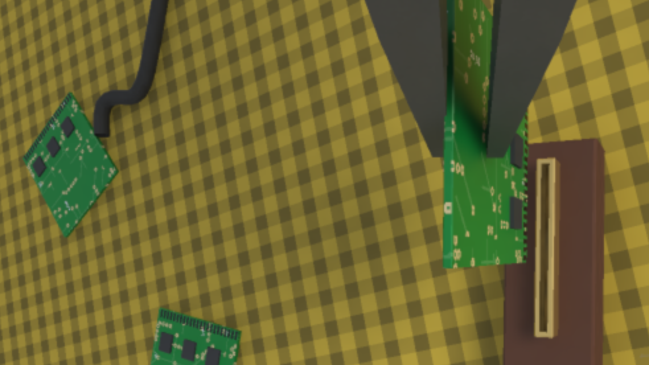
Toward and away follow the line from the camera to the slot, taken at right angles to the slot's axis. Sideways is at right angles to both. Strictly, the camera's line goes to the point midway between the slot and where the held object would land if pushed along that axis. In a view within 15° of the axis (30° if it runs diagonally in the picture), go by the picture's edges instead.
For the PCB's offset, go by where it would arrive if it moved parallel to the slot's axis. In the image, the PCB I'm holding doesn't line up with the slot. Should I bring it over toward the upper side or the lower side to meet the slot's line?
lower
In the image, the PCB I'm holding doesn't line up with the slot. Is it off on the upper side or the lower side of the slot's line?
upper
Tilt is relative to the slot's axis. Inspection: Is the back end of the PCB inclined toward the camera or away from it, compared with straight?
The back end is inclined 5° toward the camera.
